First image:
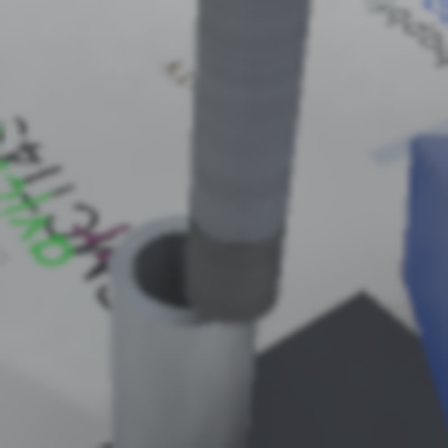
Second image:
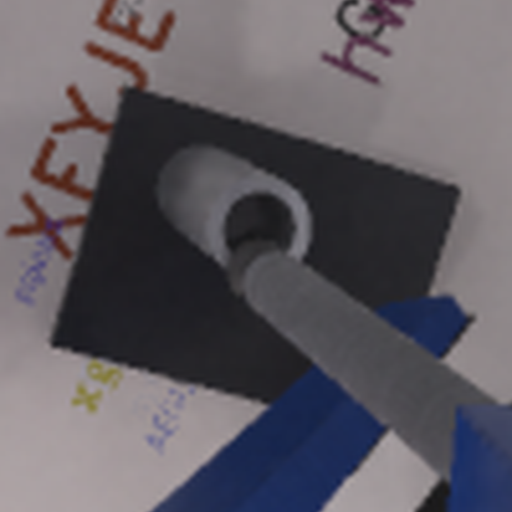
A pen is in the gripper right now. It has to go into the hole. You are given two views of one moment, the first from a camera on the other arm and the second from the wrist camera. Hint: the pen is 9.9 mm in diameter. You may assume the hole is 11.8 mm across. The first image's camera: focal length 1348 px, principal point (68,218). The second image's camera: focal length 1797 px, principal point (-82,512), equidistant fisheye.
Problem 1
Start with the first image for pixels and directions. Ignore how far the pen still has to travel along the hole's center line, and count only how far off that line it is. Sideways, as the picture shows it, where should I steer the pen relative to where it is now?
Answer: Further left
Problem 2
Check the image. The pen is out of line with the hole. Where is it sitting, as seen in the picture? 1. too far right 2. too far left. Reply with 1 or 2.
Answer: 1
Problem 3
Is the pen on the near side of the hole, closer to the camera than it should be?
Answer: Yes
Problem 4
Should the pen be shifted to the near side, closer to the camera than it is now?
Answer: No
